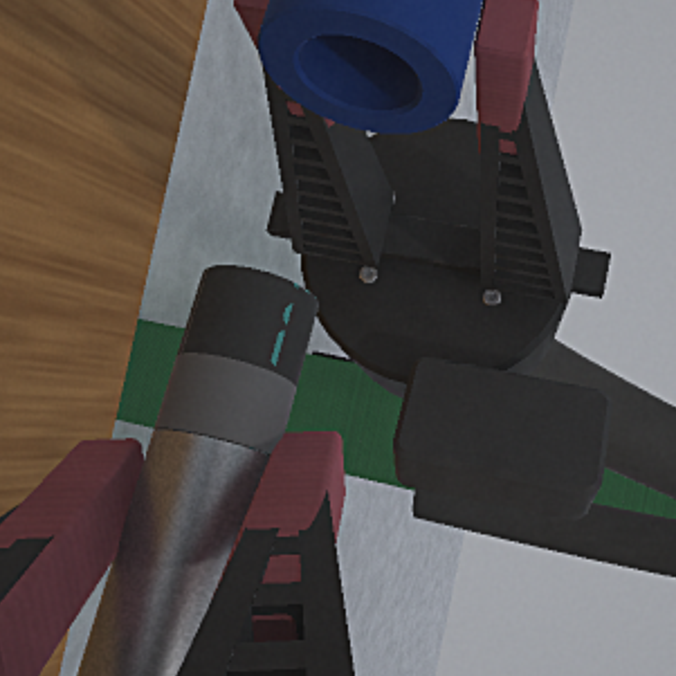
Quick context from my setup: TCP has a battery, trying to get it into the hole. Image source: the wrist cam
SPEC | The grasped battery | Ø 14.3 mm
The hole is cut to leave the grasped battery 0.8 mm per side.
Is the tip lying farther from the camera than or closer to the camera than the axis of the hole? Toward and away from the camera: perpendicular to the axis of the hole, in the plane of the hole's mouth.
farther

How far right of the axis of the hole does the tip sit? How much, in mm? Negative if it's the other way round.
-4.3

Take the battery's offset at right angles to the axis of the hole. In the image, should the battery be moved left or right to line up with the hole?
Right

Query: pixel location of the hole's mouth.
[358, 78]

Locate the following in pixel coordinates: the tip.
[262, 287]

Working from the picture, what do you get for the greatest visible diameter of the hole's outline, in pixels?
126 px

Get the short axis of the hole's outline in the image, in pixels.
67 px

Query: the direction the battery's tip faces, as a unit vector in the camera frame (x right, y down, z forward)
[0.20, -0.94, 0.28]

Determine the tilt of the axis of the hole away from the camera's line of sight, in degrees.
58°

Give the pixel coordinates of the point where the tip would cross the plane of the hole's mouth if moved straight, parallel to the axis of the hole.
[322, 78]

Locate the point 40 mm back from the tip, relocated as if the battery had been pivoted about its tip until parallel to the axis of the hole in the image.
[164, 624]
